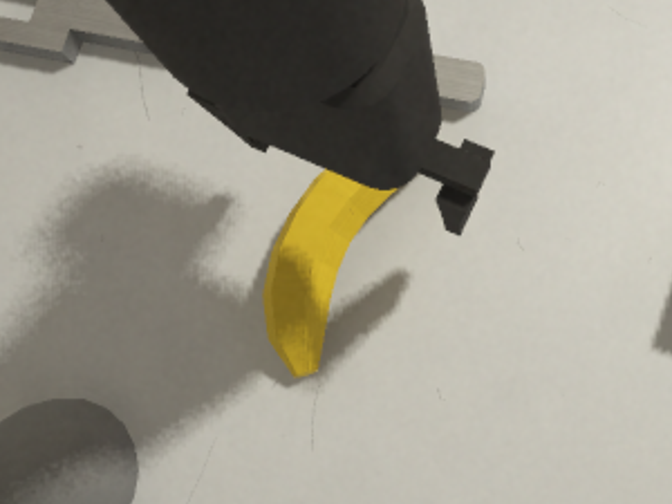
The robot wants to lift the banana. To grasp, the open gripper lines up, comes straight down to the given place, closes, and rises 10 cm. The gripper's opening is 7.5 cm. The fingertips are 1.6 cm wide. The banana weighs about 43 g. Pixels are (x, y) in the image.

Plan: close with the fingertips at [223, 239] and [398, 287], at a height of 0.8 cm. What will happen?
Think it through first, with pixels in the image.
Way in: clear.
The fingers overlap it by 1.6 cm from their tips.
Width at the pads: 2.8 cm
Once gripped, the pads press on it head-on.
Weight: about 43 g
Center of mass: [331, 233], 1.5 cm horizontally from the middle of where it's gripped
The pads can hold that.
Answer: It's held firmly, and lifts cleanly.
